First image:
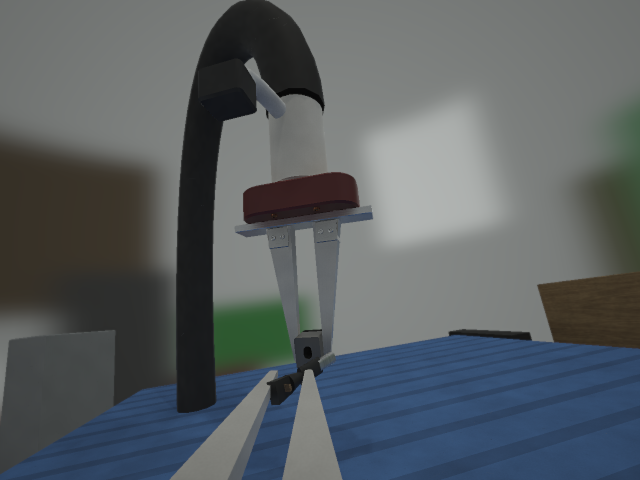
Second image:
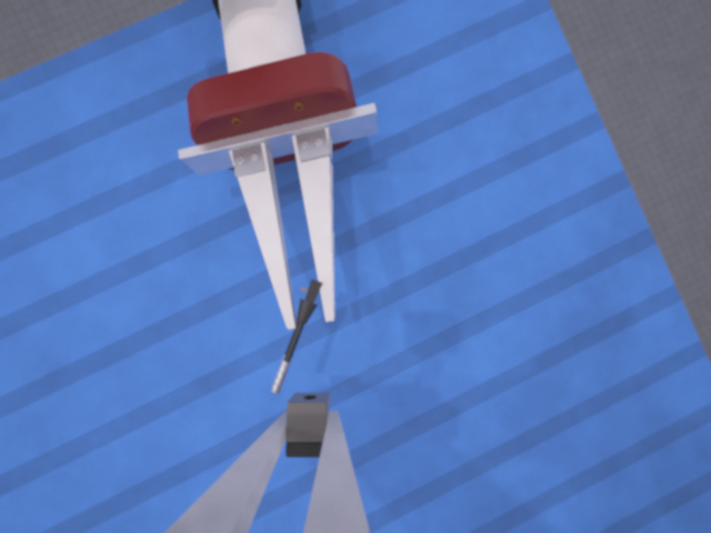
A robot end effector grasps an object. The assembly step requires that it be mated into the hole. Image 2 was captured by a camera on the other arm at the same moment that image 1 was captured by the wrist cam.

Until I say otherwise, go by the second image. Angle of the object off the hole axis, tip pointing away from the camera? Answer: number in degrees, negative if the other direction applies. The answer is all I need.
5
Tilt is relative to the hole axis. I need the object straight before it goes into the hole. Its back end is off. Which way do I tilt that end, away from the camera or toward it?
Away from the camera.
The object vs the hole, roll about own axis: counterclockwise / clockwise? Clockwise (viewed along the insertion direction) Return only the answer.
Counterclockwise
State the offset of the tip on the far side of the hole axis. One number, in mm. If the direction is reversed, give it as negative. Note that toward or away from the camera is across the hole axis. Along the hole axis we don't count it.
6.3
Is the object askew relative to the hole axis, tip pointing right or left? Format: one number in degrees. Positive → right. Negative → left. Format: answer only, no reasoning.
-19
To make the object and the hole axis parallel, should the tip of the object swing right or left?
Right
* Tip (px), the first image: (332, 356)
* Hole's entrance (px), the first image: (307, 352)
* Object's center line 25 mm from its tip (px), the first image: (312, 369)
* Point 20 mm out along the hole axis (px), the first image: (299, 362)
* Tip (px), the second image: (275, 390)
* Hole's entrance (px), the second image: (309, 397)
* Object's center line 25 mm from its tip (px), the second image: (292, 344)
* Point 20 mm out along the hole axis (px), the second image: (310, 356)
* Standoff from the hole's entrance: 2.6 mm
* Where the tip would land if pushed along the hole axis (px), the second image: (274, 396)
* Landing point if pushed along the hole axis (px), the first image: (333, 355)
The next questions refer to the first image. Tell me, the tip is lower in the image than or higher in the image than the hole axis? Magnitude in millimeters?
0.7 mm lower
